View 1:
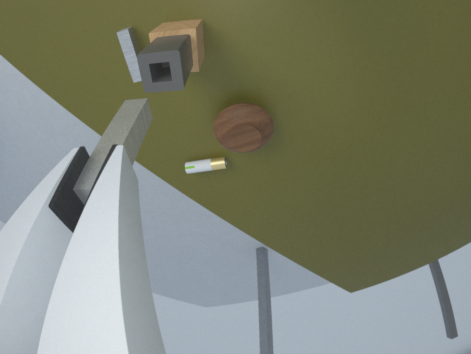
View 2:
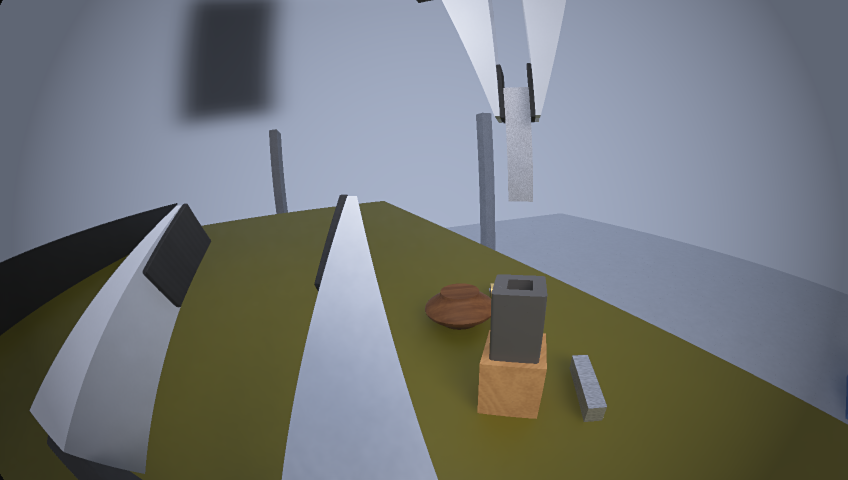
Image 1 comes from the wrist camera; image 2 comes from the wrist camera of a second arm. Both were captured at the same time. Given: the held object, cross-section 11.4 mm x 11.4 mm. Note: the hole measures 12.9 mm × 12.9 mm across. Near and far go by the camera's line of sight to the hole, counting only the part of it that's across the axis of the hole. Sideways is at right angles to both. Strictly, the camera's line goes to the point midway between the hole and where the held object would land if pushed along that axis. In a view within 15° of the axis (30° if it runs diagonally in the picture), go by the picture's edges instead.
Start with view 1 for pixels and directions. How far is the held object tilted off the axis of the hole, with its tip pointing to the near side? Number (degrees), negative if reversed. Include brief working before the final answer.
Tip at (139, 109)
20 mm back along its center line: (124, 136)
If it were straight, that would be at (124, 136)
The difference has a component of 0.1 px to the near side
At about 1.77 px/mm, that's 0.1 / 1.77 = 0.1 mm
Its rear end leans asin(0.1 / 20) = 0° that way
Answer: 0
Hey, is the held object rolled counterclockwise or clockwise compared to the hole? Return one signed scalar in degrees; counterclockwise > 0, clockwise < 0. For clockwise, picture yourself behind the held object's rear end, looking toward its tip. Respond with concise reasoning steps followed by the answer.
Across its tip, its midline runs from (128, 110) to (150, 108)
Matched to the hole, that would run from (128, 110) to (150, 108)
So it's rolled about 0°
Answer: 0
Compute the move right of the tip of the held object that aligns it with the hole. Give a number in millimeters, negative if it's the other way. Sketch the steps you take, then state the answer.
Tip at (139, 109), hole at (160, 72)
Gap along the axis ≈ 42.4 mm
Pushed straight in, it lands at (161, 72)
Its miss has a component of 1.0 px right
Scale that way ≈ 1.6 px/mm
Offset = 1.0 / 1.6 = 0.6 mm
Answer: -0.6
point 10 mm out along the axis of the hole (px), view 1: (156, 79)
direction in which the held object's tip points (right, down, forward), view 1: [0.00, -0.74, 0.67]
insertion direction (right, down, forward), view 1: [0.00, -0.75, 0.67]
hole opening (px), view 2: (520, 284)
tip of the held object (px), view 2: (521, 200)
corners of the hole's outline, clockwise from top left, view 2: (508, 279), (532, 280), (532, 290), (506, 289)
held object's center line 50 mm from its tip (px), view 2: (516, 93)
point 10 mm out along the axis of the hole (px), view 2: (521, 265)
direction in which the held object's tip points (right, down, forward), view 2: [0.06, 0.97, 0.24]
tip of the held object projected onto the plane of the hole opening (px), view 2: (519, 284)
